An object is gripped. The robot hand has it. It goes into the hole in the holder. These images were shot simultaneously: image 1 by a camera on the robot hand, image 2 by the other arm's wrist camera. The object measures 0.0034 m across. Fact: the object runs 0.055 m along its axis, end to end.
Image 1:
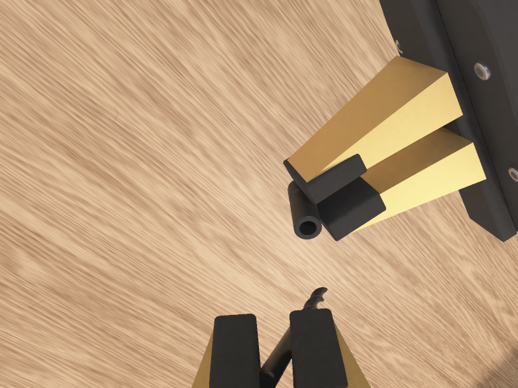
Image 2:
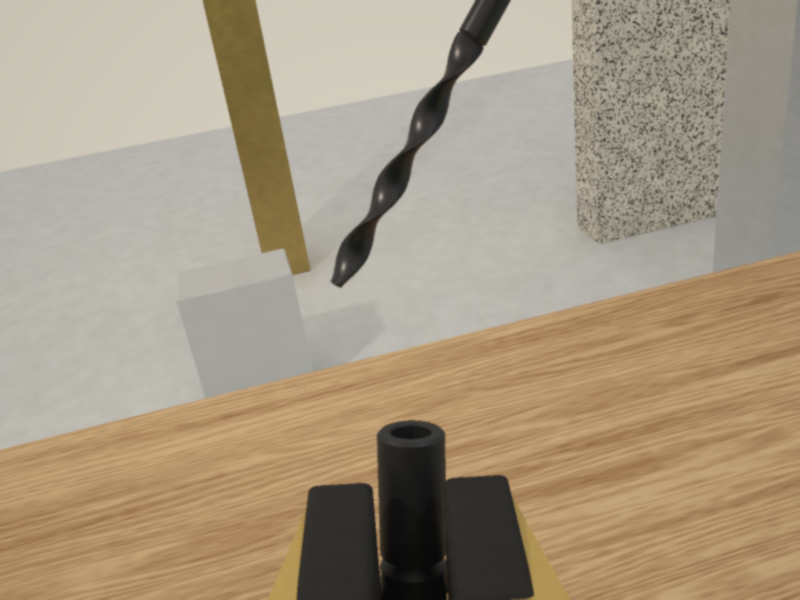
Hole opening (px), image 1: (308, 228)
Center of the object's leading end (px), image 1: (321, 291)
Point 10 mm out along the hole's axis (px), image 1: (312, 250)
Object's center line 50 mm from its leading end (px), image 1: (273, 369)
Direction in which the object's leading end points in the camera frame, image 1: [0.28, -0.06, 0.96]
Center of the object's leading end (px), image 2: (336, 284)
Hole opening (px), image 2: (410, 430)
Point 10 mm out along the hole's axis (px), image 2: (409, 345)
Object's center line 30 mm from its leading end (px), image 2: (470, 42)
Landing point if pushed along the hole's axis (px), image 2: (341, 425)
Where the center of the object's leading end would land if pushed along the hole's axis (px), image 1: (313, 252)

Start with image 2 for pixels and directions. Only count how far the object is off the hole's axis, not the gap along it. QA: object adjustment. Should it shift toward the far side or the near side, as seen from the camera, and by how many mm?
Near side, 2.4 mm

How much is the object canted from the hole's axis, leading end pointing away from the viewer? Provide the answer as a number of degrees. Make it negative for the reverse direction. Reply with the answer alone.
-3

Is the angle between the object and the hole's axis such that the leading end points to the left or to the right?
Left

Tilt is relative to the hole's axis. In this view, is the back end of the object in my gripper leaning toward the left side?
No
